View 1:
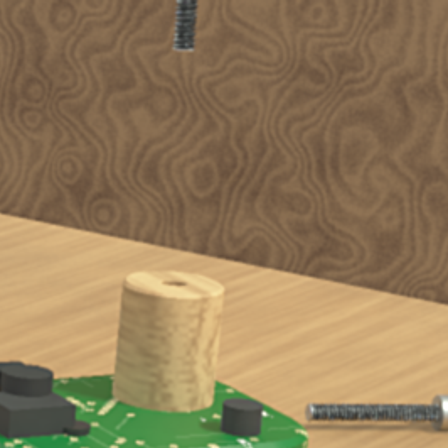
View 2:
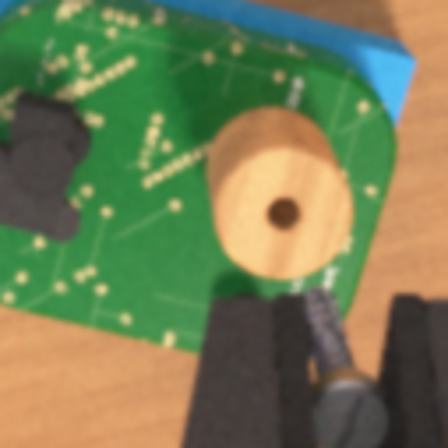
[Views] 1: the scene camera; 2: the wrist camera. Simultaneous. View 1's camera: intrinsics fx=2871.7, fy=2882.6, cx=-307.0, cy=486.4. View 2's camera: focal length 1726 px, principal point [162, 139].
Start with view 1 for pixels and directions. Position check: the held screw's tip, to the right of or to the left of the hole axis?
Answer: Left

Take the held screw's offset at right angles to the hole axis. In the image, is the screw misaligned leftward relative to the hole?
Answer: Yes

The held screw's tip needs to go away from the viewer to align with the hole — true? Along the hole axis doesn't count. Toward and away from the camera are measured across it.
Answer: No

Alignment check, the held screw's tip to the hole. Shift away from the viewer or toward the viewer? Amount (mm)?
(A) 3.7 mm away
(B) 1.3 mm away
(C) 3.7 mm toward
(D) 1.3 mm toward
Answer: D

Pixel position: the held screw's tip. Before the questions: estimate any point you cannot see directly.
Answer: [184, 50]

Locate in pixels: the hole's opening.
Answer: [173, 282]

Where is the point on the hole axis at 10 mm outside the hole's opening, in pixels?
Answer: [181, 209]

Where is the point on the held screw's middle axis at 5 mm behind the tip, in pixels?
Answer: [186, 11]

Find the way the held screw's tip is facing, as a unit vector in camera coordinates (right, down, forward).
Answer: [-0.02, 0.95, 0.32]

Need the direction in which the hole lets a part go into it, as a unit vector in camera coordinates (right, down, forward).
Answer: [-0.04, 0.95, 0.31]

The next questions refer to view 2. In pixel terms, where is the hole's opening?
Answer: [283, 213]

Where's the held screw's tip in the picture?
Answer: [317, 302]

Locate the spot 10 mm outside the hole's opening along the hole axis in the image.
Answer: [293, 245]

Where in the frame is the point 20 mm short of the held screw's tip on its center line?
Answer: [343, 399]

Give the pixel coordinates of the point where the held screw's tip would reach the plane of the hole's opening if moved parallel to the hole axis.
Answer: [282, 192]

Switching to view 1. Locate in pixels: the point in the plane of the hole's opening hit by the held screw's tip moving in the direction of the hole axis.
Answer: [161, 279]
